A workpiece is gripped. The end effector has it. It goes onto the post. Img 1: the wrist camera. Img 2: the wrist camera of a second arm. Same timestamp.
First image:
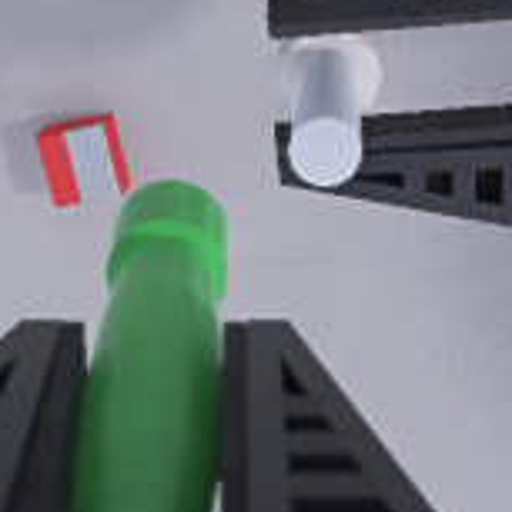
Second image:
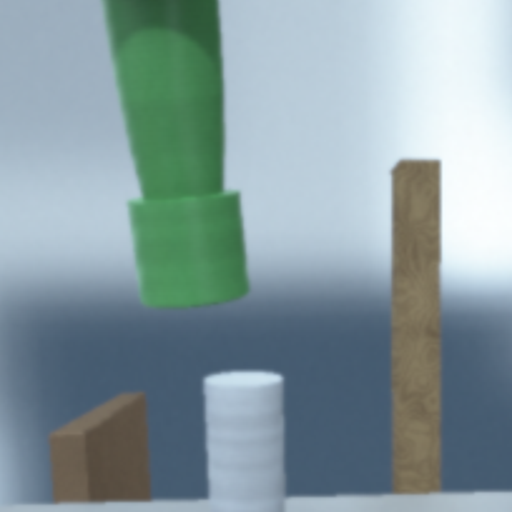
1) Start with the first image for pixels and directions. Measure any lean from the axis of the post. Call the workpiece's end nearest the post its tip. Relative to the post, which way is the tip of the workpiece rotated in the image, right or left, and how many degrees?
Left, 4.2 degrees

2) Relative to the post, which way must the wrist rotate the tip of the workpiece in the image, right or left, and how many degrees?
Right, 4.2 degrees

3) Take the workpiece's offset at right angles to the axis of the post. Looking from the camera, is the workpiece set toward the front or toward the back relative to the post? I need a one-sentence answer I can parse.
It is set toward the back.

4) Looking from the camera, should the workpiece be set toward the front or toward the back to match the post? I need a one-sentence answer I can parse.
It should be set toward the front.

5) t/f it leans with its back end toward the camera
false

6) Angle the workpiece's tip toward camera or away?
away

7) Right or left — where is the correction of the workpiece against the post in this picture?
Right

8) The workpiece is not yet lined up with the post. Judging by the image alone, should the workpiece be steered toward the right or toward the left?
Toward the right

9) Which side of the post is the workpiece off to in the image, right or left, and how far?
Left, 15 mm
